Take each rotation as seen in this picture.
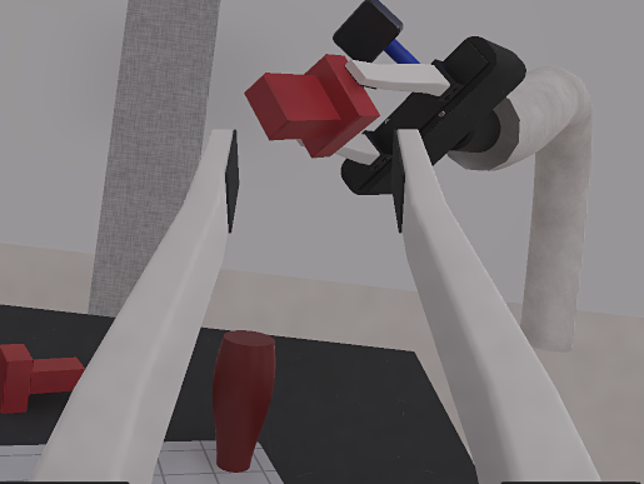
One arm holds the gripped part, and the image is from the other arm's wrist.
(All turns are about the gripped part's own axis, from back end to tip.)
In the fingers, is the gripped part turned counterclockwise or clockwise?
clockwise
